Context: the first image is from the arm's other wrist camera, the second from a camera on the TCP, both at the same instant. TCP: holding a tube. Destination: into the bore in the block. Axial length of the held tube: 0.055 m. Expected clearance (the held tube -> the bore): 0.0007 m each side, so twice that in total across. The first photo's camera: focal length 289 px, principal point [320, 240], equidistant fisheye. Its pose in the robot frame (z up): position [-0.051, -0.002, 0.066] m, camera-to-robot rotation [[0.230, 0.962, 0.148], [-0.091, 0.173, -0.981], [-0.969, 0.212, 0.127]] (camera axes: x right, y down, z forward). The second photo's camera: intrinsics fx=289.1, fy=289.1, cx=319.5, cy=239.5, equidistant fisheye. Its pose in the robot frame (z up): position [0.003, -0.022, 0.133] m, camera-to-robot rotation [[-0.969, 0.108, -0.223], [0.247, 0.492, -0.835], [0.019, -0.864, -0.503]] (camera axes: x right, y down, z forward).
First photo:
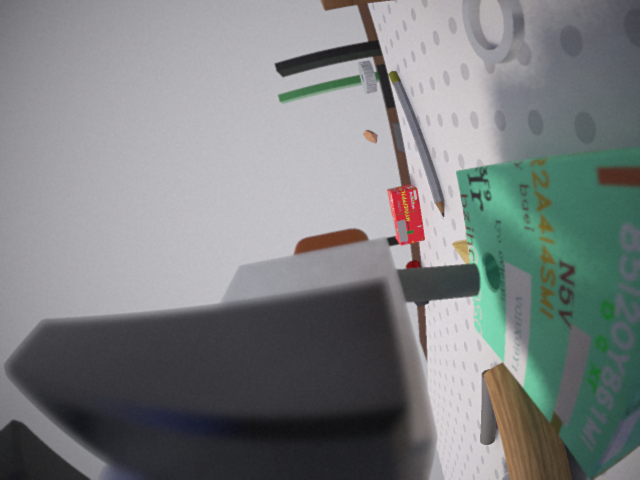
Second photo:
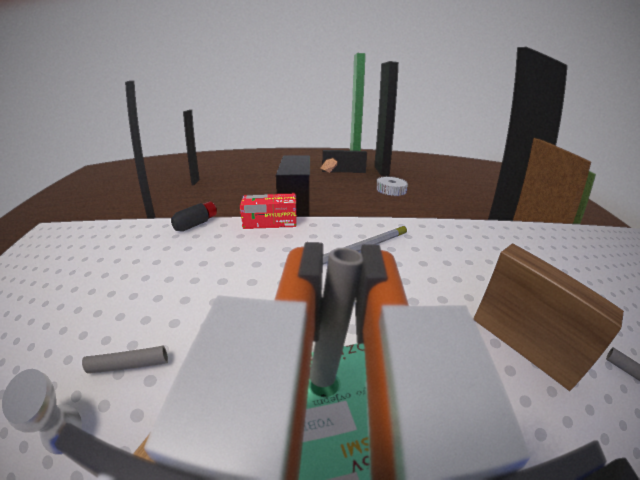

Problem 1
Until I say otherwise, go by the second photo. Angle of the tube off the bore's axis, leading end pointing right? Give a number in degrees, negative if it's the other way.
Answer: -6
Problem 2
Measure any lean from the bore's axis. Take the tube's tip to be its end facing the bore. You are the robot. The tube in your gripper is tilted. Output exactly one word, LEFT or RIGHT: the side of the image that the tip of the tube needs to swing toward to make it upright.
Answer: RIGHT
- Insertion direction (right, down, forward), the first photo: [0.97, -0.21, -0.13]
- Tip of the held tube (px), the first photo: [474, 279]
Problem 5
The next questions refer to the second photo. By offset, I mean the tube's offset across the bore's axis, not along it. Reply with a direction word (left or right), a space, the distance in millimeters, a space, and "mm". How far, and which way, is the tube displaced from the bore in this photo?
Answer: left 1 mm
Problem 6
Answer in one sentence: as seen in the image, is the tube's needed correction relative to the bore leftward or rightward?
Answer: Its needed correction is rightward.
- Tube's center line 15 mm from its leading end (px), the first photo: [429, 283]
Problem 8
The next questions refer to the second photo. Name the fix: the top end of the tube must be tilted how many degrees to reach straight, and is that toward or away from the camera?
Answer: 7 degrees toward the camera
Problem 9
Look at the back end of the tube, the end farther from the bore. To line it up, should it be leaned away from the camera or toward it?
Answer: Toward it
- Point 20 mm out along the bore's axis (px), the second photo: [326, 356]
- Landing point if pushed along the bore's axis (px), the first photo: [490, 275]
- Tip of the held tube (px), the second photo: [322, 376]
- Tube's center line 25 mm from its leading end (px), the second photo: [331, 332]
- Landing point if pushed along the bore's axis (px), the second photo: [321, 384]
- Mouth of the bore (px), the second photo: [324, 384]
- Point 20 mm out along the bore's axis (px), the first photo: [433, 287]
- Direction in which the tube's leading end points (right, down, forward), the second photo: [-0.13, 0.91, 0.40]
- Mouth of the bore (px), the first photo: [490, 272]
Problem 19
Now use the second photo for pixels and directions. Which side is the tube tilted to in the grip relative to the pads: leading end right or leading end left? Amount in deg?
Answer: 6° left
